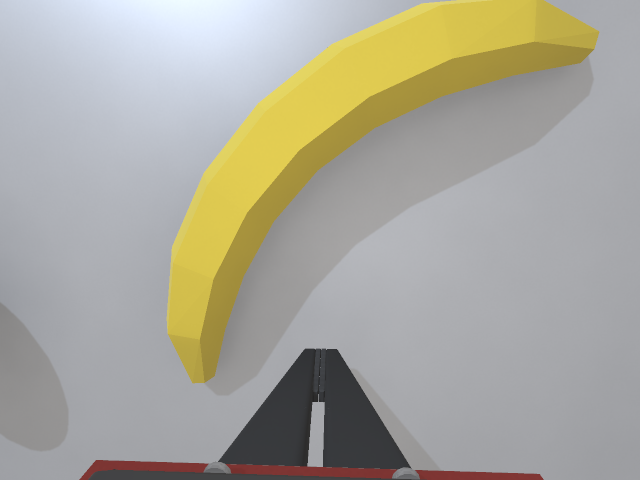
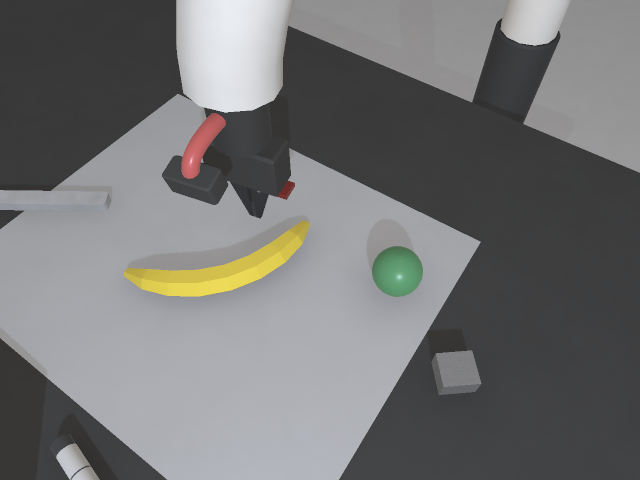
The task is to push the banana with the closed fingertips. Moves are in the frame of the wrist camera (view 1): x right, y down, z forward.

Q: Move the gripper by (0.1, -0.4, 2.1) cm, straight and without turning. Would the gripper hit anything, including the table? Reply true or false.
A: true

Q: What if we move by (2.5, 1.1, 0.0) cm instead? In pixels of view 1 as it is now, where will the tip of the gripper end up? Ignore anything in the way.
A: (387, 380)

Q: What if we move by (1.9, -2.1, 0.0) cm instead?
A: (371, 297)
